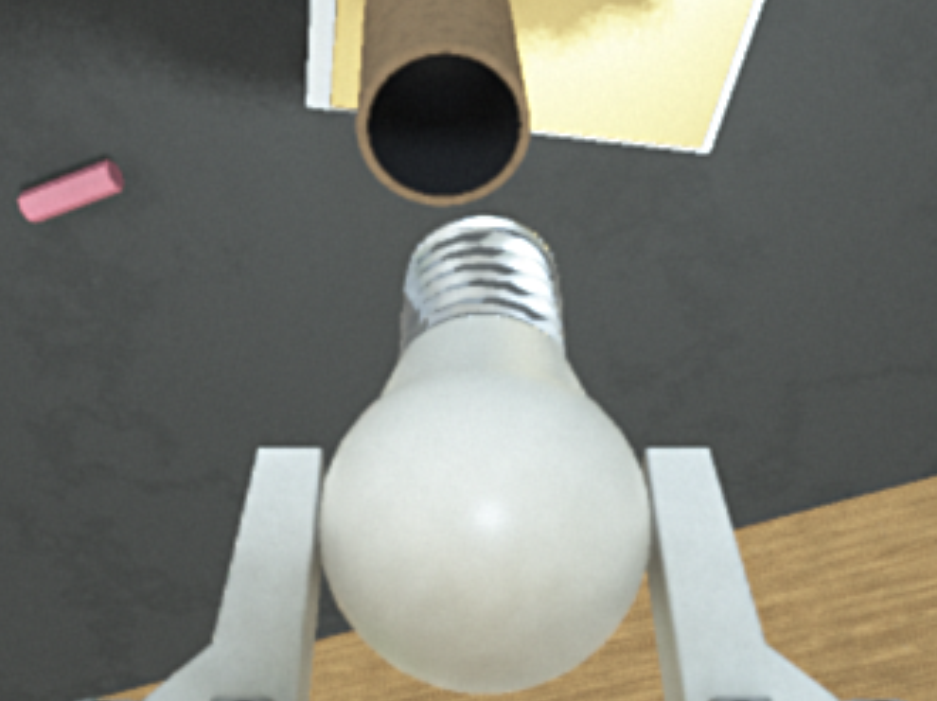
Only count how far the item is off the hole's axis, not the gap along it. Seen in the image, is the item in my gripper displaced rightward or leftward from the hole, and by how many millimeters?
Rightward, 4.4 mm
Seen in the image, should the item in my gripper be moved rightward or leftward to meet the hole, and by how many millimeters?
Leftward, 4.4 mm
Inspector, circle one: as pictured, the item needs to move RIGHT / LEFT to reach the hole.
Left
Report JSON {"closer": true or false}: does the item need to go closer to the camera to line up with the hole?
{"closer": true}
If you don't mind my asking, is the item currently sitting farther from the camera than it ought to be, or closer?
farther
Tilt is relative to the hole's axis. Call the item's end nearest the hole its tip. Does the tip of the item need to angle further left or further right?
Further left
